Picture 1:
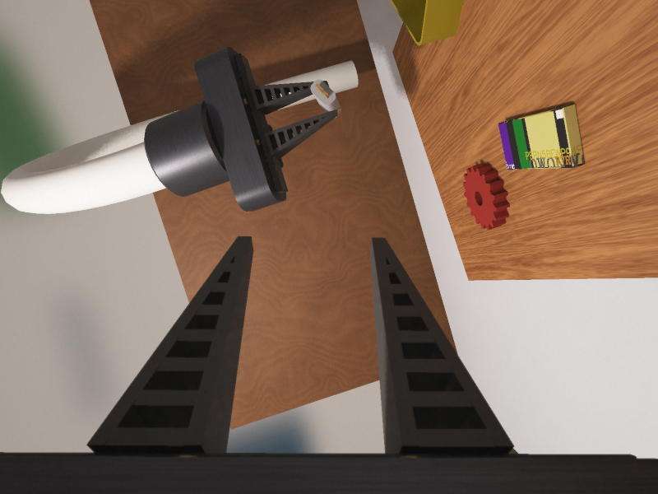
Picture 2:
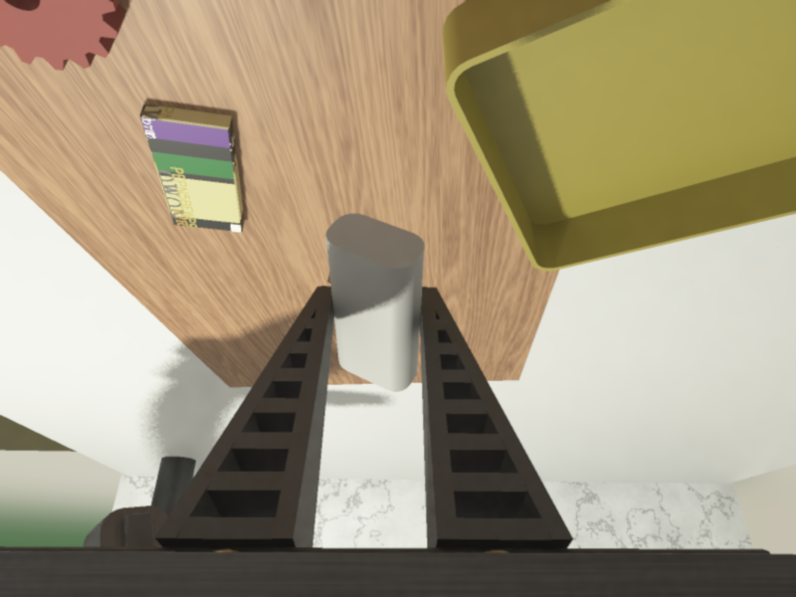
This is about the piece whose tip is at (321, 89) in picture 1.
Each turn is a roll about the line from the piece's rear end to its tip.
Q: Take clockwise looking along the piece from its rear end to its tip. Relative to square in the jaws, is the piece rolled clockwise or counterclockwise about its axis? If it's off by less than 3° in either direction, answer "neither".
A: Clockwise
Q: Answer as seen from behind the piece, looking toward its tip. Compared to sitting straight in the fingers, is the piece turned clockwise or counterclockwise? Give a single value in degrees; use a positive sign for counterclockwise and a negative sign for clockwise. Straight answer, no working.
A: -29
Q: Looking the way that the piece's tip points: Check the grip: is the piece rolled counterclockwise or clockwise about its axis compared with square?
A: Clockwise
